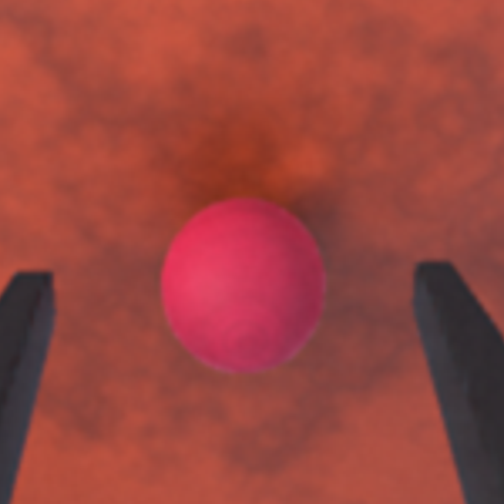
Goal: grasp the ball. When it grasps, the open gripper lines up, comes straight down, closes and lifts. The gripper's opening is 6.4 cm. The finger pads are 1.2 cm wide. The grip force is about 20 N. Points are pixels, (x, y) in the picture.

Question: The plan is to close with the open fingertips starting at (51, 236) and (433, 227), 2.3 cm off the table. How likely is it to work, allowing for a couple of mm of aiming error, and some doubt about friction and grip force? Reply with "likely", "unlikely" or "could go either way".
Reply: unlikely
